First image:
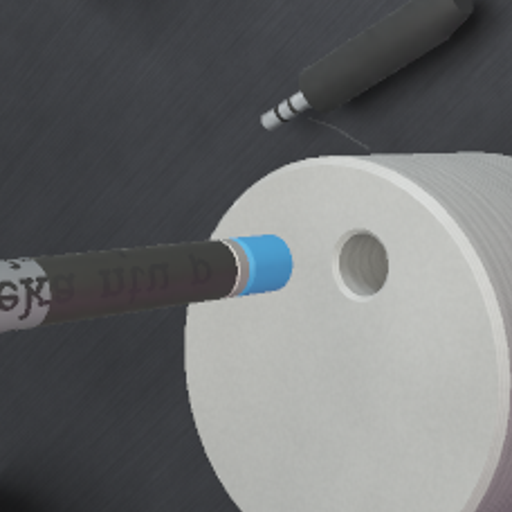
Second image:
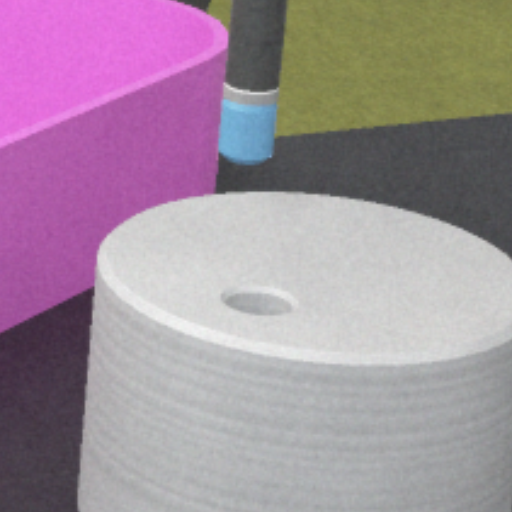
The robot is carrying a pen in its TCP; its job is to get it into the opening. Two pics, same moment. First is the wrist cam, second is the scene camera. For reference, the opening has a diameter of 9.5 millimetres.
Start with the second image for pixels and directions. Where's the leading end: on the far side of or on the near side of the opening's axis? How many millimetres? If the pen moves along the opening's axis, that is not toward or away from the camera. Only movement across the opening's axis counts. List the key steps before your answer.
The second image: leading end at [244, 157], opening at [259, 300]
The first image: leading end at [276, 262], opening at [360, 265]
Let g be the gap along the axis, d the offset away from the second image's camera, and s the offset to the right in the second image
s ≈ -4.0 mm
In the second image it looks 19.4 mm out along the axis: 0.93 g + 0.38 d = 19.4
In the first image it looks -1.9 mm across the axis (down is positive): 1.0 d - 0.03 s = -1.9
Solving: g = 21.7 mm, d = -2.0 mm
Answer: near side, 2.0 mm
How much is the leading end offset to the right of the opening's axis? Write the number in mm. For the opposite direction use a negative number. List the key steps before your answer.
Leading end at [244, 157], opening at [259, 300]
Gap along the axis ≈ 21.8 mm
Pushed straight in, it lands at [230, 302]
Its miss has a component of 28.4 px left
Scale that way ≈ 7.16 px/mm
Offset = 28.4 / 7.16 = 4.0 mm
Answer: -4.0
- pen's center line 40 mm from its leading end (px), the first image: [15, 294]
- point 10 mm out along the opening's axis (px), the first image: [314, 271]
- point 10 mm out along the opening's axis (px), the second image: [266, 234]
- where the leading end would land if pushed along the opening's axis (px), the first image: [379, 249]
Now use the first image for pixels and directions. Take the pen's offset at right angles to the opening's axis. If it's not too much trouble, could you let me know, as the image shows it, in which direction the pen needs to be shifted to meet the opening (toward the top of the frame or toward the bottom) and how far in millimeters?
Toward the bottom of the frame, 2.0 mm
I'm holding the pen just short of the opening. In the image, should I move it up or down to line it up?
down
